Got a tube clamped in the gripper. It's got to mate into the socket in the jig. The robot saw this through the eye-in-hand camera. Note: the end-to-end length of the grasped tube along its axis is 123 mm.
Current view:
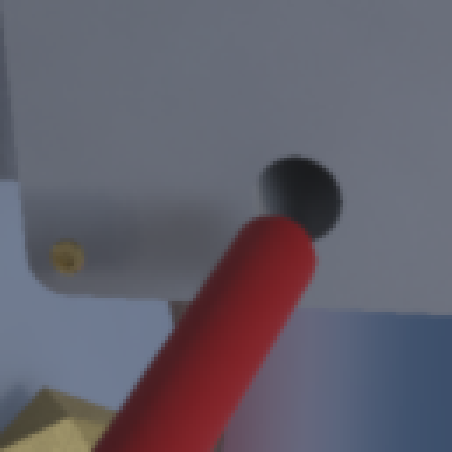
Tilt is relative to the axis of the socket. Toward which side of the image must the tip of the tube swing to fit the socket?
Left

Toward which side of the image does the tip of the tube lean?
Right

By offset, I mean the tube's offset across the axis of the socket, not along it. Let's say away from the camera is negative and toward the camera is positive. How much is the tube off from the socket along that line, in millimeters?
-3.8 mm

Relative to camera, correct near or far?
Near
